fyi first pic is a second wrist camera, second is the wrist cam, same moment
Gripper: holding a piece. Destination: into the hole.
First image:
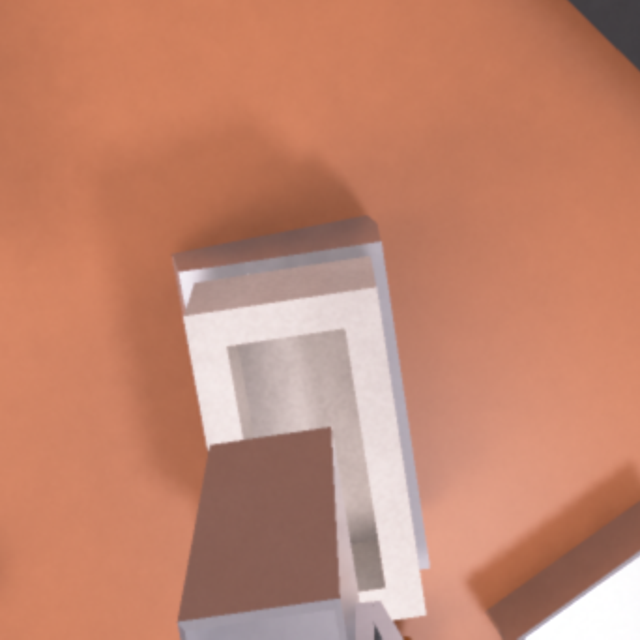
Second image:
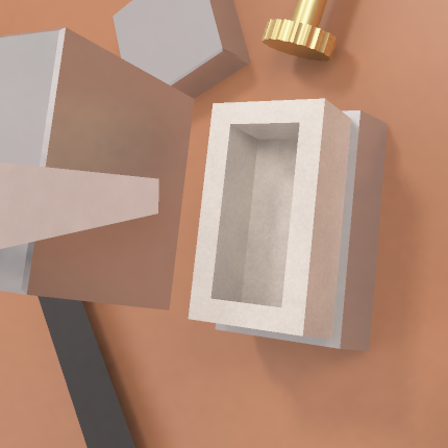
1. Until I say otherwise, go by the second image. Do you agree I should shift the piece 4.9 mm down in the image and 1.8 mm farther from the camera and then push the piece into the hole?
No. That move goes the wrong way. Shift the piece 4.9 mm up in the image and 1.8 mm farther from the camera. Then push it straight in.
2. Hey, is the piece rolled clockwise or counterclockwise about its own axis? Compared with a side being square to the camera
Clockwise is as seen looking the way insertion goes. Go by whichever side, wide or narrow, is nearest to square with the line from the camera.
counterclockwise
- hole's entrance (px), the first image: (307, 469)
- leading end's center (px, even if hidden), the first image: (297, 587)
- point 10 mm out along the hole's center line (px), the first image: (308, 498)
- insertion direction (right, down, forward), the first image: [-0.01, -0.20, 0.98]
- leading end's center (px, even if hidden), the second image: (151, 201)
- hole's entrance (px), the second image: (254, 211)
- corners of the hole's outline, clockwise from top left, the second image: (230, 124), (299, 122), (281, 307), (210, 298)
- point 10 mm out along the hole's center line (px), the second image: (235, 204)
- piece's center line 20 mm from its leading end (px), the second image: (86, 181)
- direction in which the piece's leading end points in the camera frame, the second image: [0.59, 0.19, 0.79]
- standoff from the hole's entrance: 44.2 mm
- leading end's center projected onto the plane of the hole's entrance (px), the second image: (254, 234)
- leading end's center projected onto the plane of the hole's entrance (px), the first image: (299, 437)
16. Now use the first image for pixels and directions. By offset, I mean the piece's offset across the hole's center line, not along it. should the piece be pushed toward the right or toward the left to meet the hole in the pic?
toward the right
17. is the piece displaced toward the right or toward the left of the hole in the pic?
toward the left
